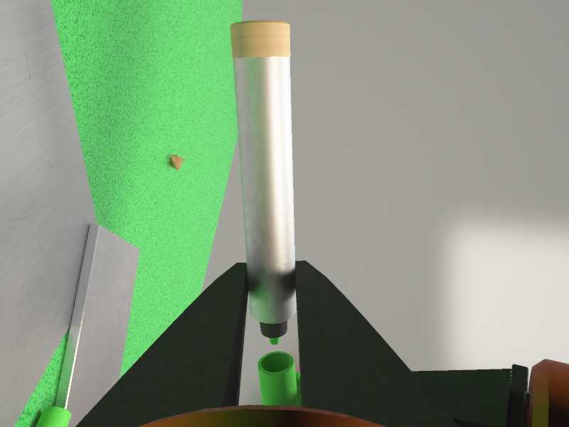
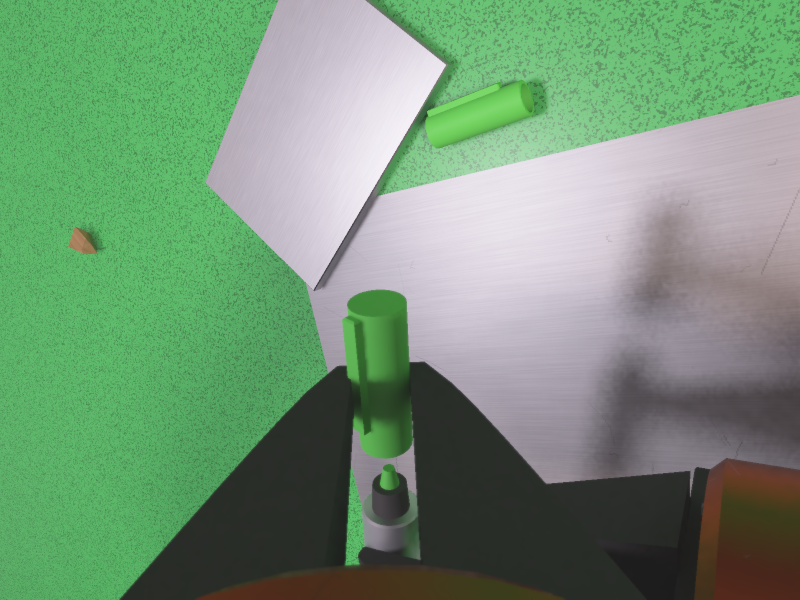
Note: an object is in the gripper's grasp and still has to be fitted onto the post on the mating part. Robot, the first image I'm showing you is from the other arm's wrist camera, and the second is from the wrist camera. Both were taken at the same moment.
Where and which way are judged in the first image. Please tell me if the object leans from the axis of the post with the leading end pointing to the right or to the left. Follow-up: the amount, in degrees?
Left, 3°
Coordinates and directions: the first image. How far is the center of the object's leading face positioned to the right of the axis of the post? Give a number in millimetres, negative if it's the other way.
0.2
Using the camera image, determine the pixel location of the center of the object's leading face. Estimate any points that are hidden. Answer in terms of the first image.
[275, 362]
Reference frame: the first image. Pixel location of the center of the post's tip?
[274, 342]
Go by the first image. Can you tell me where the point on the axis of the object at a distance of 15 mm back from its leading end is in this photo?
[279, 393]
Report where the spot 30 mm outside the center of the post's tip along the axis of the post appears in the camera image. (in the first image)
[277, 403]
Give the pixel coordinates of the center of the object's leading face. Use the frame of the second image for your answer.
[386, 441]
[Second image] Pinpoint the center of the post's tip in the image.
[388, 467]
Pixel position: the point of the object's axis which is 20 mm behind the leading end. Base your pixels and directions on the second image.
[382, 382]
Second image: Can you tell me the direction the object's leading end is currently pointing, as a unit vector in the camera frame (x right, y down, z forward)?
[0.04, 0.89, 0.45]
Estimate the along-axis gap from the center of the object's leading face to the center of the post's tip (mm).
9.5 mm
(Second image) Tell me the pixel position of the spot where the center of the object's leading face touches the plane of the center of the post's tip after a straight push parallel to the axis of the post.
[388, 468]
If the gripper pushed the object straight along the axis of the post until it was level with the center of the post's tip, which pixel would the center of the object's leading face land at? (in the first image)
[274, 342]
